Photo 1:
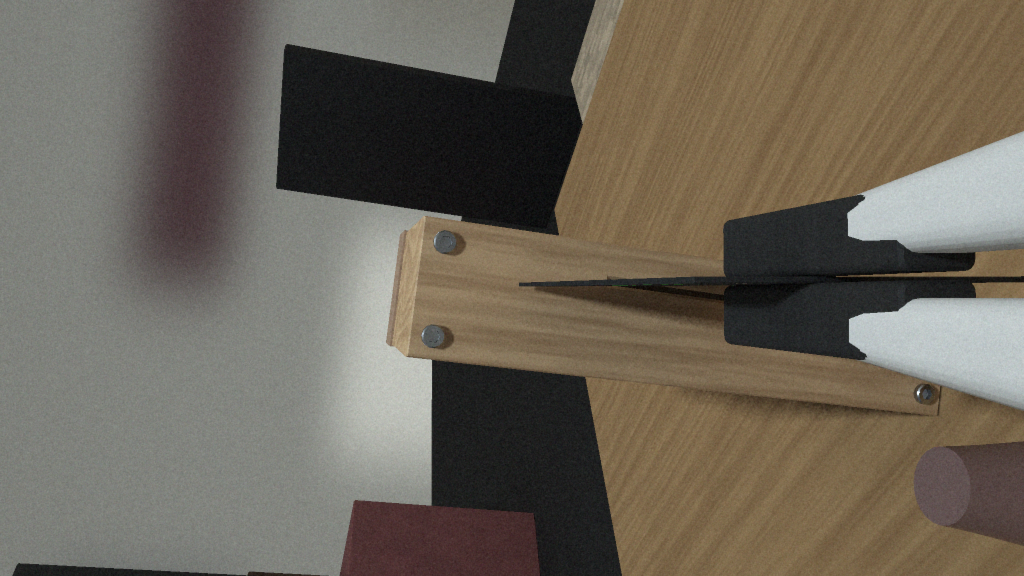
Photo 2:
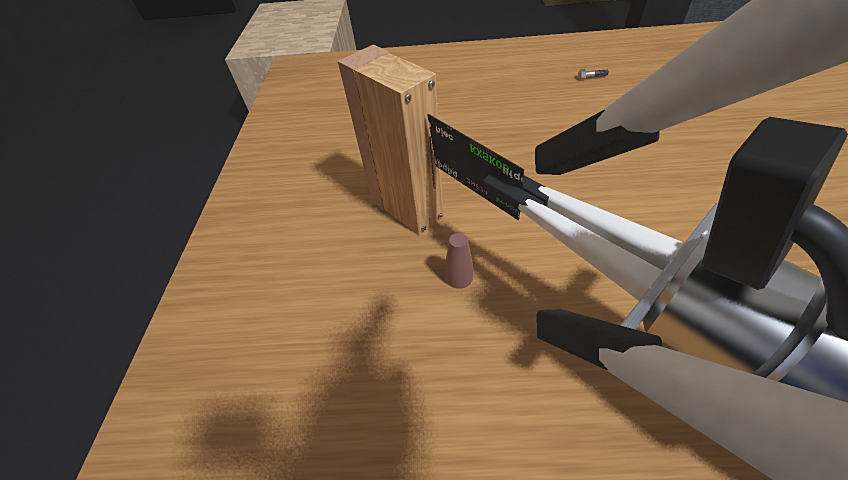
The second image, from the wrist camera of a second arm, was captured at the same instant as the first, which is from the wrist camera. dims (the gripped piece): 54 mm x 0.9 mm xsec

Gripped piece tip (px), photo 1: (626, 284)
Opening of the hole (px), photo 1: (712, 296)
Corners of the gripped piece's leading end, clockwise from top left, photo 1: (524, 282), (721, 282), (721, 285), (524, 286)
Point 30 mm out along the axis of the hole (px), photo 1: (776, 296)
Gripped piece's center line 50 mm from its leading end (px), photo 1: (734, 282)
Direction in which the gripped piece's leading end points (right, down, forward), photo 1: [-0.26, 0.00, 0.97]
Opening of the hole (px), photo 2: (432, 164)
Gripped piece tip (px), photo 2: (432, 141)
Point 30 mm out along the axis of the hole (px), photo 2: (459, 181)
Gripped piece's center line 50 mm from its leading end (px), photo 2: (481, 172)
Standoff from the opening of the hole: 1.4 mm
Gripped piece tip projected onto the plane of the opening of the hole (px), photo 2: (430, 141)
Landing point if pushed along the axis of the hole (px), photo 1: (624, 284)
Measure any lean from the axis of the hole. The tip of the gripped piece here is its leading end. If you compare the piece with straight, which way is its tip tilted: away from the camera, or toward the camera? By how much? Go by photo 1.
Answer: Toward the camera, 3 degrees
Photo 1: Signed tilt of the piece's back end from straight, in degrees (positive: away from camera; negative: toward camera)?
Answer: +3°
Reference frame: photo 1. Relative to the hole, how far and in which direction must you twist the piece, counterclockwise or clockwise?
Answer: Twist it 8° clockwise.
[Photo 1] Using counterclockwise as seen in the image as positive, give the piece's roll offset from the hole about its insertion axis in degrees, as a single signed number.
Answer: 8
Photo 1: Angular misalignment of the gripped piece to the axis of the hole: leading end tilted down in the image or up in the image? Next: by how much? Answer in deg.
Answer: 0°
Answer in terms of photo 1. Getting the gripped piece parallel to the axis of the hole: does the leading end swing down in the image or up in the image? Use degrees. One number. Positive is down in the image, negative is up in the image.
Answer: 0
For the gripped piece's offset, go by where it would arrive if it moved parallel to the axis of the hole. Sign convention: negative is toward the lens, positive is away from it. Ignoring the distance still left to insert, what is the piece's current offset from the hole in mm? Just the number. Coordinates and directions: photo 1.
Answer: -23.1
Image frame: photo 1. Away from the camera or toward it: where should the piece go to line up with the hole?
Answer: Away from it
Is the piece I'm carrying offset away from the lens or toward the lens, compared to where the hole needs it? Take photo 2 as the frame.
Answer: It's offset toward the lens.
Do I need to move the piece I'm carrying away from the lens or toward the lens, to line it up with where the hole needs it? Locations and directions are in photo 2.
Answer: I need to move it away from the lens.
